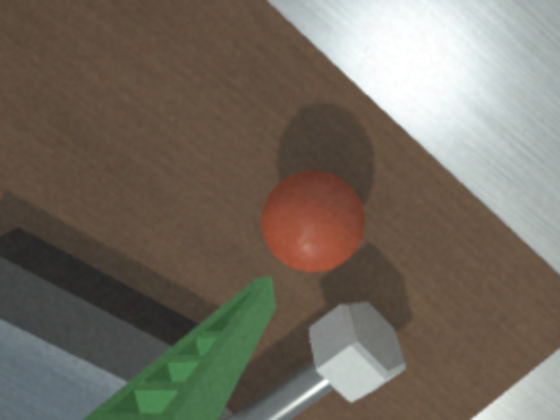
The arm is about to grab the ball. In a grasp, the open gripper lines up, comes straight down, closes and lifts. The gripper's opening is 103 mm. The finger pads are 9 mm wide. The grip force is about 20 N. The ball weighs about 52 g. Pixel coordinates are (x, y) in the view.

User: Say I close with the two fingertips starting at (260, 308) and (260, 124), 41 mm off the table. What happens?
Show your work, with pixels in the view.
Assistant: Way in: clear.
The fingers overlap it by 4 mm from their tips.
They only catch its edge, so the first finger pushes it aside.
Answer: A finger catches its edge, and pushes it aside.
